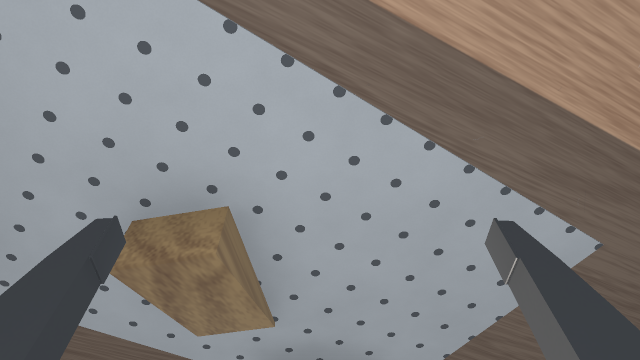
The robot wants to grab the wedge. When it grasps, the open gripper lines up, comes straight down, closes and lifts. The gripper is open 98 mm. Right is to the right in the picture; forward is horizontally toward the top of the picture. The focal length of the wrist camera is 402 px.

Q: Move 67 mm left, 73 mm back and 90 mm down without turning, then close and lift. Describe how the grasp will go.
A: A finger catches its edge, and pushes it aside.

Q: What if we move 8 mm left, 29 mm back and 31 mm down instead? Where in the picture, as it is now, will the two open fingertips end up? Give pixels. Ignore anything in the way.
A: (153, 230) and (418, 231)

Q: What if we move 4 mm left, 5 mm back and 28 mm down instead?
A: (147, 183) and (444, 186)
